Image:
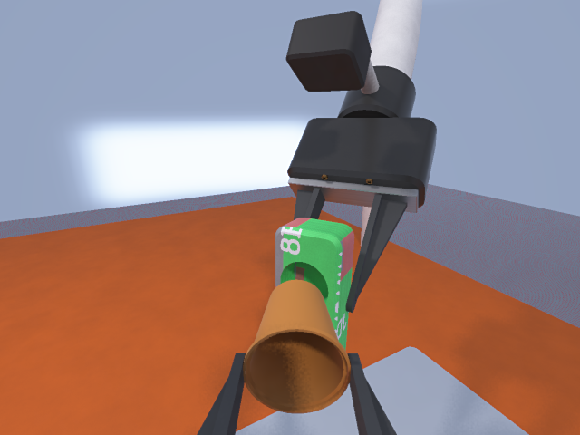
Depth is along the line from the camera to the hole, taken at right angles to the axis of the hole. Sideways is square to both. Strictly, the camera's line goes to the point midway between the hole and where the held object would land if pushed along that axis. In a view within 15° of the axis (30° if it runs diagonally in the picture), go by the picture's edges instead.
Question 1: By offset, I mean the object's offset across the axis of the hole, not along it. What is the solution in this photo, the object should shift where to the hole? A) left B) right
A
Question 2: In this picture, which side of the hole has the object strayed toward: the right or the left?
It has strayed toward the right.
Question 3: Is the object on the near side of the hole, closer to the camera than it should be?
Yes
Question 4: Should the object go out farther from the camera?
Yes
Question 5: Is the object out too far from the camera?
No
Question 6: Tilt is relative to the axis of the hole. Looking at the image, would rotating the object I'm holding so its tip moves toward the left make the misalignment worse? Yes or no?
Yes
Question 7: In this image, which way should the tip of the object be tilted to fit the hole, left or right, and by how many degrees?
Right, 24 degrees
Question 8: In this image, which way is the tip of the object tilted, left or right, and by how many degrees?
Left, 24 degrees
